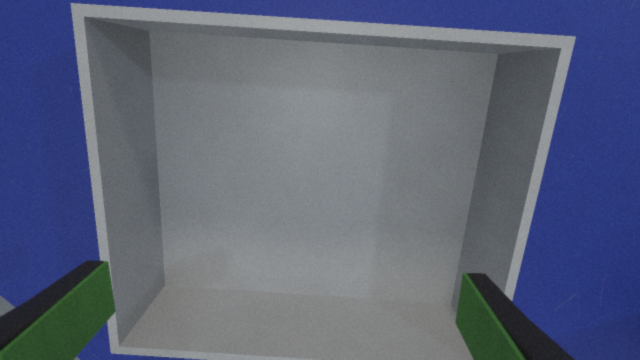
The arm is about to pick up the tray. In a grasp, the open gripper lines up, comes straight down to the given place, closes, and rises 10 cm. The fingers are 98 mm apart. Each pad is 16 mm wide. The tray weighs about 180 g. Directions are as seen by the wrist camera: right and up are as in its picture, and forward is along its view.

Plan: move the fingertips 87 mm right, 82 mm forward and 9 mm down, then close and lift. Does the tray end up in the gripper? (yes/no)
yes
